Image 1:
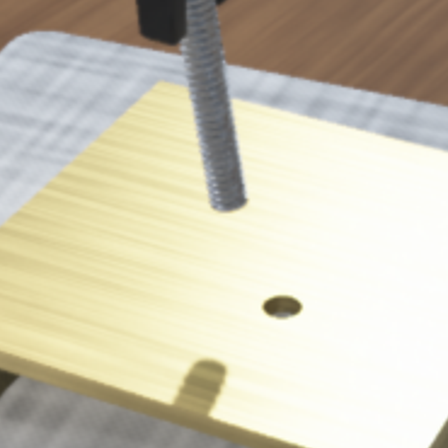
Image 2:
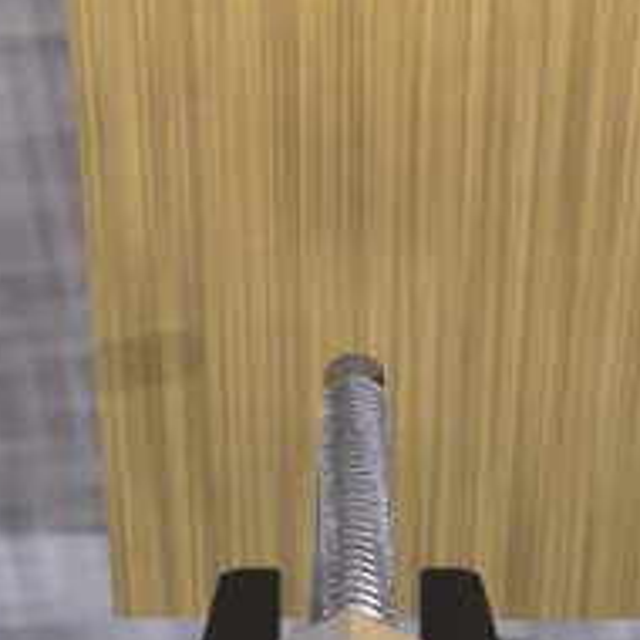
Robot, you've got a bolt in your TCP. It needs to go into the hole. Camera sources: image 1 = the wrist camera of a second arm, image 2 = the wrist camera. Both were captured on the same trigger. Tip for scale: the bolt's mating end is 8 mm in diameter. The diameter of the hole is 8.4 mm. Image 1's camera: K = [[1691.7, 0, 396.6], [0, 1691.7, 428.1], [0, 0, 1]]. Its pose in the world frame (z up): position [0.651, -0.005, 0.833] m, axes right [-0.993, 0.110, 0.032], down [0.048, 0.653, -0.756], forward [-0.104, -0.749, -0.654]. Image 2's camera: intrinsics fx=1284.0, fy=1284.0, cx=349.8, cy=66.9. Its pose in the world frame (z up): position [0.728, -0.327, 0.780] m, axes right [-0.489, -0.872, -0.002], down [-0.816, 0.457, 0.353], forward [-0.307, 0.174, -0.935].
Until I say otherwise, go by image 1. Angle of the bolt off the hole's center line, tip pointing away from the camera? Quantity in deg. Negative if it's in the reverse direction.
-3.0
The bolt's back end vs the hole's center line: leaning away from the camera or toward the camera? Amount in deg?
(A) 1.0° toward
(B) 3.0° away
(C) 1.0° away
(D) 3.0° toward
B
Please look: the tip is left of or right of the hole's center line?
left
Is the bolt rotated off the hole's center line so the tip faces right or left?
right
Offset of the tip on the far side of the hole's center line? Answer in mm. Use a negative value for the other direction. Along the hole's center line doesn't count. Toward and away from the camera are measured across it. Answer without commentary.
+5
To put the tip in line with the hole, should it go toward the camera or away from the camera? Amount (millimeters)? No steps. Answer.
toward, 5 mm
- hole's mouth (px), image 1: (282, 306)
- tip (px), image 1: (229, 203)
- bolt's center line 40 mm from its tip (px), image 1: (195, 10)
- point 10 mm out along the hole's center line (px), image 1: (281, 266)
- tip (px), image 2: (355, 403)
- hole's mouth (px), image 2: (354, 378)
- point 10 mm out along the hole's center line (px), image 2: (354, 423)
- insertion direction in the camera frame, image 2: [0.00, -0.35, 0.94]
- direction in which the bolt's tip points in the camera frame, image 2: [0.01, -0.23, 0.97]
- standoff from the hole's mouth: 21 mm
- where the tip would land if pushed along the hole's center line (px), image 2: (354, 309)
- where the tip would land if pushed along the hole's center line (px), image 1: (233, 292)
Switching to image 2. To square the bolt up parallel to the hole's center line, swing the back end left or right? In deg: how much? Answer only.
right, 0.5°
